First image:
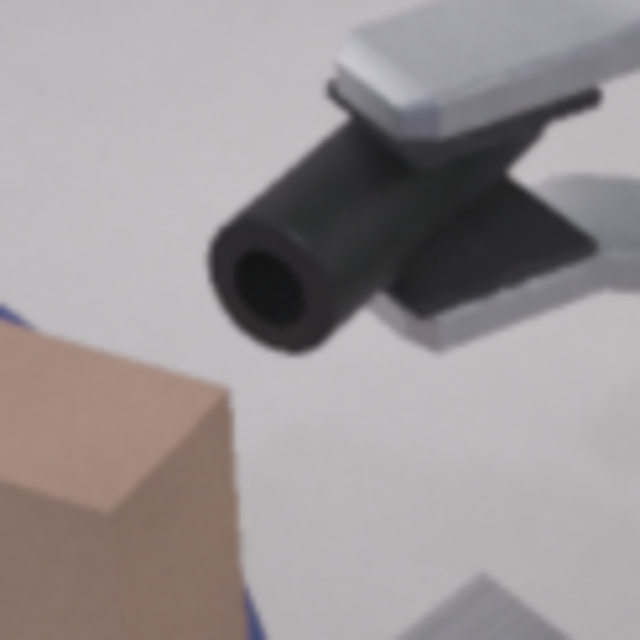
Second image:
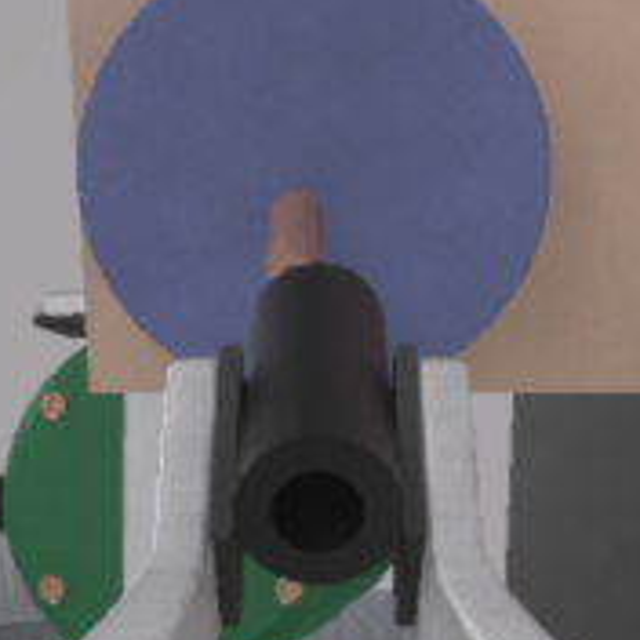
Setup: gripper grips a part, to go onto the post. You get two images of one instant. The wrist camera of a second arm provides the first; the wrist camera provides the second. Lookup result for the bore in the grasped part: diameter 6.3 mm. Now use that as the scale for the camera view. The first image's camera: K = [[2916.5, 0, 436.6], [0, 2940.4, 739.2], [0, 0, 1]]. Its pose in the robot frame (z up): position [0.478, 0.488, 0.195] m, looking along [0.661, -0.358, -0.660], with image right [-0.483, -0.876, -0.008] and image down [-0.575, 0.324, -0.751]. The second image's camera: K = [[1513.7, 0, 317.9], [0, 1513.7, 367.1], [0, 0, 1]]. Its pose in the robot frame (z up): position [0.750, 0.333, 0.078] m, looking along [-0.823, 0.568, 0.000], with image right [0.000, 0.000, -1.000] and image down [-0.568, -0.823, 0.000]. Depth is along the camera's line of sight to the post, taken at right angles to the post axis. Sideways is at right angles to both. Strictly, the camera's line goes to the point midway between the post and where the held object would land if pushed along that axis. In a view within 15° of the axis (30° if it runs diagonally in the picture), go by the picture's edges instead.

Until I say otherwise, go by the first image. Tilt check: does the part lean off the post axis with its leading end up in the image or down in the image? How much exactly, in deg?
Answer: 2° up

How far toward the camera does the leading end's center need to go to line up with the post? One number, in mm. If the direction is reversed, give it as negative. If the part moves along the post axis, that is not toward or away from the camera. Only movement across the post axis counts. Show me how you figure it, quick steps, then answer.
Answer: The first image: leading end at (269, 288), post at (156, 404)
The second image: leading end at (318, 323), post at (293, 278)
Let g be the gap along the axis, d the offset away from the first image's camera, and s the offset downward in the first image
s ≈ -0.1 mm
In the first image it looks 11.8 mm out along the axis: 0.73 g - 0.68 d = 11.8
In the second image it looks 2.3 mm across the axis (right is positive): 0.74 d + 0.67 s = 2.3
Solving: g = 19.1 mm, d = 3.2 mm
Answer: 3.2

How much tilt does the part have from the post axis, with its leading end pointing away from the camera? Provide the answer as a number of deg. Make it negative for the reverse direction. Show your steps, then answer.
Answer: Leading end at (269, 288)
10 mm back along its center line: (340, 225)
If it were straight, that would be at (334, 223)
The difference has a component of 3.3 px toward the camera
At about 9.93 px/mm, that's 3.3 / 9.93 = 0.3 mm
Its rear end leans asin(0.3 / 10) = 2° that way, so its leading end points away from the camera
Answer: 2
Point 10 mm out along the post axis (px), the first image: (229, 330)
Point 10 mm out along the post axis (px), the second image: (292, 311)
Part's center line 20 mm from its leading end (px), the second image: (318, 425)
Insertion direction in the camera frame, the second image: [0.00, -0.36, 0.93]
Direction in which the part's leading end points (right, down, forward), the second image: [0.00, -0.41, 0.91]
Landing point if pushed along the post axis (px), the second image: (318, 258)
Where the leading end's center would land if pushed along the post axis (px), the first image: (132, 425)

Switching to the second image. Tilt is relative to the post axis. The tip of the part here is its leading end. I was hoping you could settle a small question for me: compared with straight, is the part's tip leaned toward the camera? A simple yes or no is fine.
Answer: Yes

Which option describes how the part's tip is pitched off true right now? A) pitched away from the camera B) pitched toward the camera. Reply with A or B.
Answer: B

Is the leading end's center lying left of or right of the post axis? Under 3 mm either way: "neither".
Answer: neither

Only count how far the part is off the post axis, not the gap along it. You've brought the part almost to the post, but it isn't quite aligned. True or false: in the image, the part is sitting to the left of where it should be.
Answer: False
